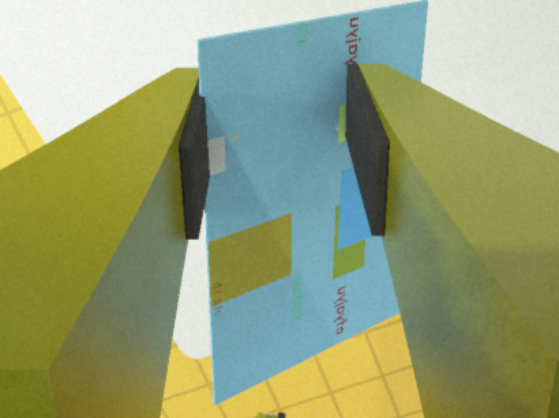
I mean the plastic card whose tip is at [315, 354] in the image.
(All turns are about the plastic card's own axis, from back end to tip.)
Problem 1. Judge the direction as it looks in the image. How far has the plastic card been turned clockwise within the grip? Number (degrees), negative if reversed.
-30

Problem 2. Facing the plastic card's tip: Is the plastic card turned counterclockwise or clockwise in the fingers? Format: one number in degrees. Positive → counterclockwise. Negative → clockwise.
-30

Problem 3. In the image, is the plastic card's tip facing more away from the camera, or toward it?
away

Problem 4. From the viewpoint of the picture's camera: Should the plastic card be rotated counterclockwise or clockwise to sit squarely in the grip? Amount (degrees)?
clockwise, 30 degrees
